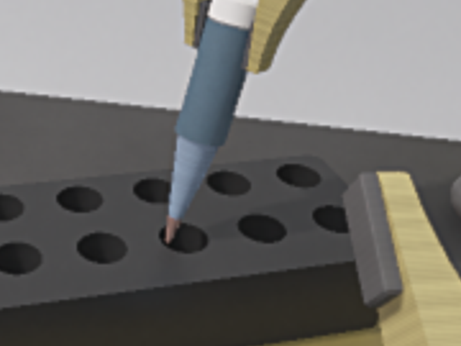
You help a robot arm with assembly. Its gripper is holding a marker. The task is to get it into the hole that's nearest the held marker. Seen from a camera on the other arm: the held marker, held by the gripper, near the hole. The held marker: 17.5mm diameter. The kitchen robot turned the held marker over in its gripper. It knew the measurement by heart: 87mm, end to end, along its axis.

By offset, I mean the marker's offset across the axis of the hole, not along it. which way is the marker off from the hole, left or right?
left
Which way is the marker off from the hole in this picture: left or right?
left
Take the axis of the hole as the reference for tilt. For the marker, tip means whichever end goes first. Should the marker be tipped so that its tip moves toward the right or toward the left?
Its tip should move toward the right.
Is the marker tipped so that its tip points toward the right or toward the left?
Its tip points toward the left.
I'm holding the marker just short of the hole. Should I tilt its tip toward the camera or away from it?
Away from the camera.
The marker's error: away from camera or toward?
Toward the camera.
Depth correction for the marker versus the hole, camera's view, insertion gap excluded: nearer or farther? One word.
farther
